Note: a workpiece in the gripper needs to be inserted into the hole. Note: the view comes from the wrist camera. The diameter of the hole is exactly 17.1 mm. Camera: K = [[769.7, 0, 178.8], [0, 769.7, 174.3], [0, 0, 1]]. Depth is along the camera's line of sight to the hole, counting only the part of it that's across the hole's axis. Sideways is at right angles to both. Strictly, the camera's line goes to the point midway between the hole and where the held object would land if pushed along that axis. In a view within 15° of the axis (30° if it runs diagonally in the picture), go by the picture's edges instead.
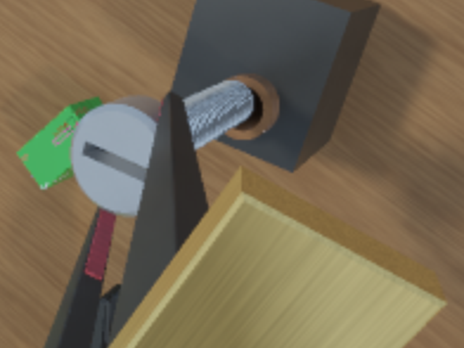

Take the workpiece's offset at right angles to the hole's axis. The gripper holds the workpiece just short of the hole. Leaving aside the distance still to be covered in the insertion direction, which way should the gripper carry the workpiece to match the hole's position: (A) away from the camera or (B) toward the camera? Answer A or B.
A
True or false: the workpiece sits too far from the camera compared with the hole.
False
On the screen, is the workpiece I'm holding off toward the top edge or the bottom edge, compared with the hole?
top
